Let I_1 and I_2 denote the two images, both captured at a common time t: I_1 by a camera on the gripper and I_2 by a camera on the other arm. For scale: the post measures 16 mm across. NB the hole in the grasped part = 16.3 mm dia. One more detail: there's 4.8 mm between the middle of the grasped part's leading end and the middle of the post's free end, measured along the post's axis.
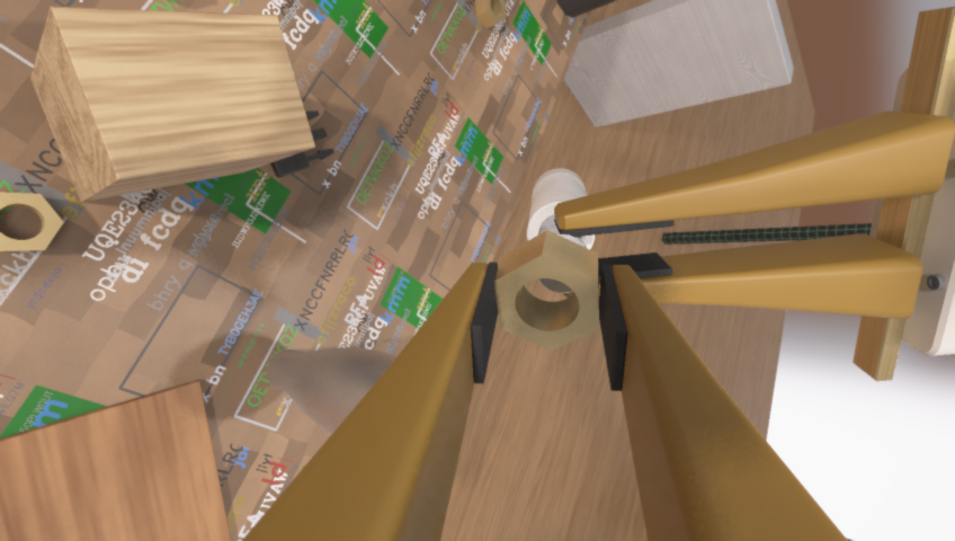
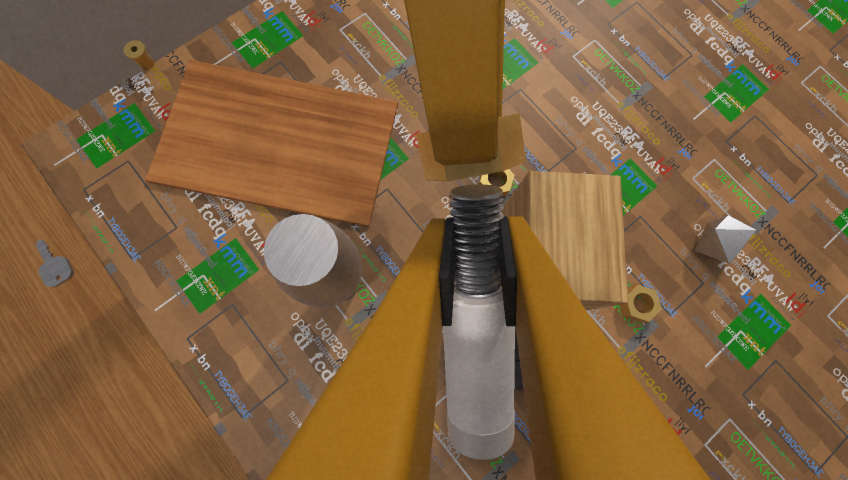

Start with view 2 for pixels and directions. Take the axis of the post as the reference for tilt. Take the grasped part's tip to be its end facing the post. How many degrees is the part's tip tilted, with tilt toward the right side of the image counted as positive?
8°
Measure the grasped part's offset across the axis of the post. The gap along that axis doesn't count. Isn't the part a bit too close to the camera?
No
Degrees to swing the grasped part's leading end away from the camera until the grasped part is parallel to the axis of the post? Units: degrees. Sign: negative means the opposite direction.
5
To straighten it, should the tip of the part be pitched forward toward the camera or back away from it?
The tip should be pitched back away from the camera.
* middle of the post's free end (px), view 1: (562, 269)
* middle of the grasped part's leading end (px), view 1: (550, 277)
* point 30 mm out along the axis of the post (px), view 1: (564, 319)
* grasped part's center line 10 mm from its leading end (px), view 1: (547, 297)
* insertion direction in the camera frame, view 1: [0.14, -0.38, 0.91]
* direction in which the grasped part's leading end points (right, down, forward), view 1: [0.20, -0.51, 0.83]
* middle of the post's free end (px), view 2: (475, 190)
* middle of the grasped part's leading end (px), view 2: (474, 171)
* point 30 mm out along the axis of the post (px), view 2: (473, 79)
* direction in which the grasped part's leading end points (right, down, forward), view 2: [0.19, 0.95, 0.24]
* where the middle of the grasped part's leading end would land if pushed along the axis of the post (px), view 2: (475, 187)
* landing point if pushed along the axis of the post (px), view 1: (551, 270)
